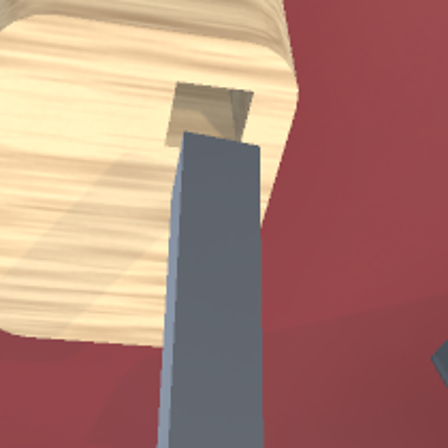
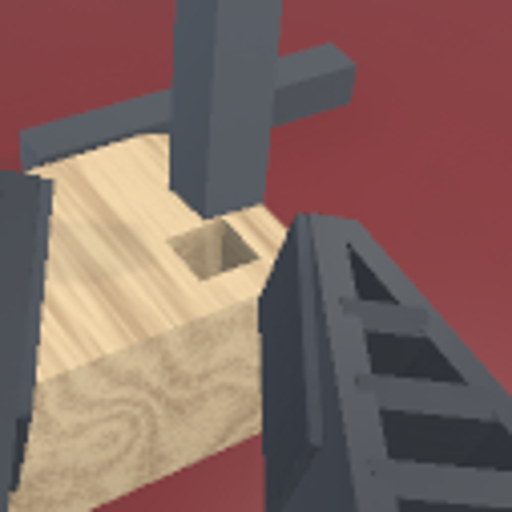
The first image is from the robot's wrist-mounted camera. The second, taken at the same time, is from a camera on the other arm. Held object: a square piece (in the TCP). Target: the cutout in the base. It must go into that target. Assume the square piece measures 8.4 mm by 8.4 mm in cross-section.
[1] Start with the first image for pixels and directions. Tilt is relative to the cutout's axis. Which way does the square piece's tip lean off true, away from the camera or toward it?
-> Away

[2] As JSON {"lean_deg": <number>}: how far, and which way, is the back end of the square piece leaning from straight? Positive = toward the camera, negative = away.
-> {"lean_deg": 6}

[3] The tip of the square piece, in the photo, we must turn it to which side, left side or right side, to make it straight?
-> left

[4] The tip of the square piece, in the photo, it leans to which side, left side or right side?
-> right
